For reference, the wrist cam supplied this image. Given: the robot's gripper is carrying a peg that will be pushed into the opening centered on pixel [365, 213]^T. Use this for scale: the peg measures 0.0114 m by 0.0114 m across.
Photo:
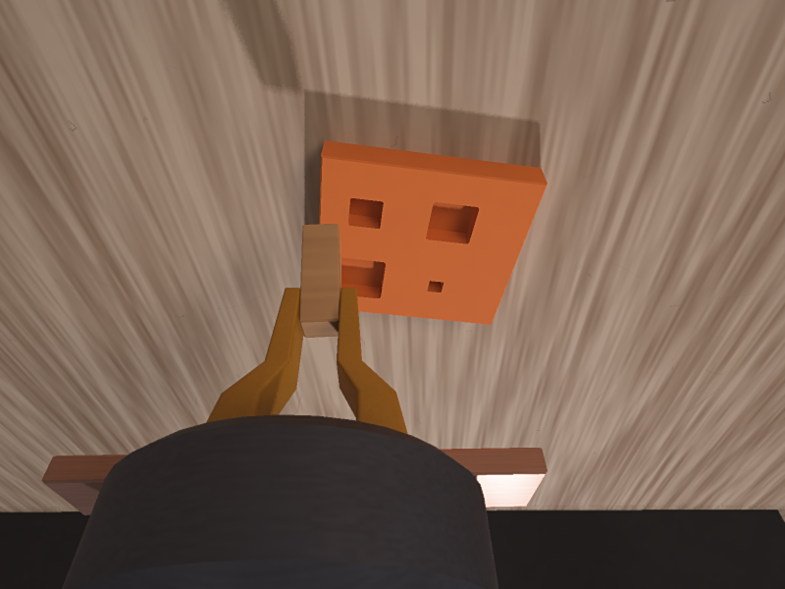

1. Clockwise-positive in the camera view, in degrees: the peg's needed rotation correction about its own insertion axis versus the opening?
6°
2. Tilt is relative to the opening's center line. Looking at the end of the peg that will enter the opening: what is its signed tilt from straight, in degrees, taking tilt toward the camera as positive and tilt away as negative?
16°
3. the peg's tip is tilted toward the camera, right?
yes
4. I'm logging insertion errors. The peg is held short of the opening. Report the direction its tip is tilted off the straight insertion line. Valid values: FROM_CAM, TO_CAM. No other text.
TO_CAM
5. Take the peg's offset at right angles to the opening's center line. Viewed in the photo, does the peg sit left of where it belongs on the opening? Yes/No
Yes
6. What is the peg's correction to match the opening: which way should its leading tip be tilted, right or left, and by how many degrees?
Right, 8 degrees
